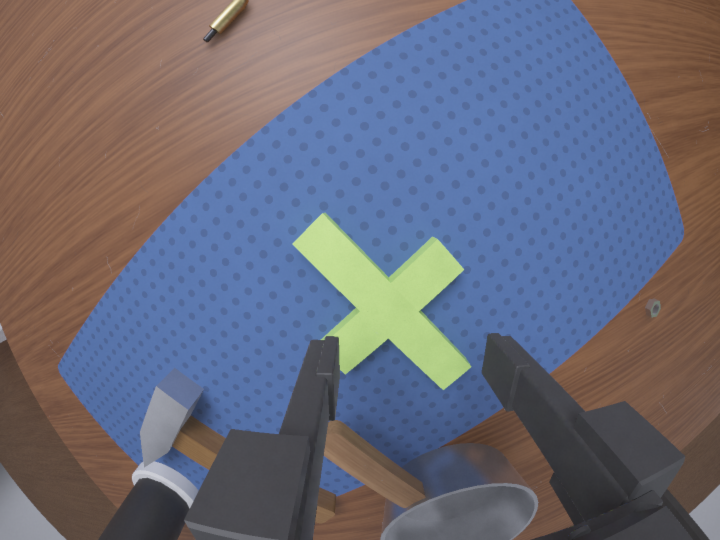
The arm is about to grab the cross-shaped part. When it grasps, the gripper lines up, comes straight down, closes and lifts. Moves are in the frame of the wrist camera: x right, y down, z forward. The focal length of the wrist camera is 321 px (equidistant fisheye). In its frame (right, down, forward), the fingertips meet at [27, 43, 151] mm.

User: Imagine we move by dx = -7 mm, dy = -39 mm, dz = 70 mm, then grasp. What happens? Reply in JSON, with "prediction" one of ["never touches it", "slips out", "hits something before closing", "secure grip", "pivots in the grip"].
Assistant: {"prediction": "hits something before closing"}
